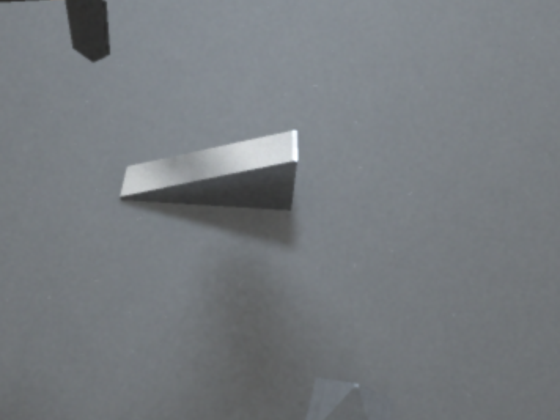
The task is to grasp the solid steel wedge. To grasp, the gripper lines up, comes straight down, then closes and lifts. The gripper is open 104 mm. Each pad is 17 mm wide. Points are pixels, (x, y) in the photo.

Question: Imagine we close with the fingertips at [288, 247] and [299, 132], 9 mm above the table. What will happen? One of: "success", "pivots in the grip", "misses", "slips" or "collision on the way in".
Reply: success
